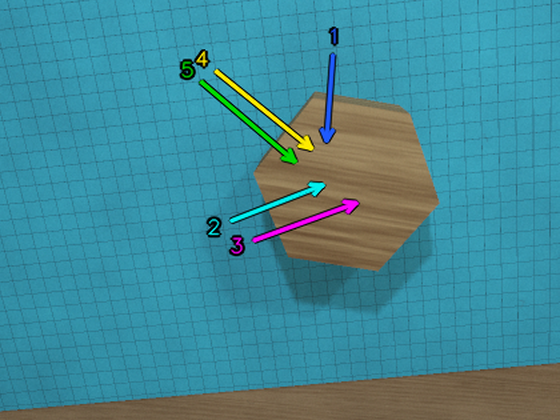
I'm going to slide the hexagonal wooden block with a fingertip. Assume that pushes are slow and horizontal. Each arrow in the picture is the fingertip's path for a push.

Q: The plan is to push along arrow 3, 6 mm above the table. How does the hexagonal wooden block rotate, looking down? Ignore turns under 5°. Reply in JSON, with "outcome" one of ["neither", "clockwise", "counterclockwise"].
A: {"outcome": "counterclockwise"}
